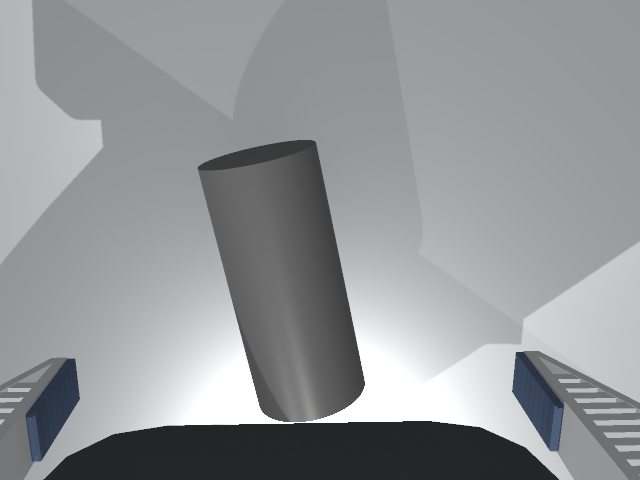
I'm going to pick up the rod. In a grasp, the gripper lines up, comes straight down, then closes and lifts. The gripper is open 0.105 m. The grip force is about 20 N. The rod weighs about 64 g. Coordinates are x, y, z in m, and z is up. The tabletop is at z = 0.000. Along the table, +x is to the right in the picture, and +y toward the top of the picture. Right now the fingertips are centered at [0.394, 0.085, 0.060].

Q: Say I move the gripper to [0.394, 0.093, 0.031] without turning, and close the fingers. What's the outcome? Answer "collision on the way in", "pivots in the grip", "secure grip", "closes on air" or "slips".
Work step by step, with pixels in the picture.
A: Open fingertips: [110, 301] and [483, 297]
Their height above the table: 0.031 m
Way in: clear.
The fingers overlap it by 0.004 m from their tips.
They meet a corner or a slope.
That's too steep for friction to hold.
Answer: slips

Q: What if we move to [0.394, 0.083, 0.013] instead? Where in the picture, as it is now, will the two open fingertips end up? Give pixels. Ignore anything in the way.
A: [127, 311] and [464, 307]

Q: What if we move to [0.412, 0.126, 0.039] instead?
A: [158, 190] and [569, 188]

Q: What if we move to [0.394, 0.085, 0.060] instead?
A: [78, 378] and [513, 371]
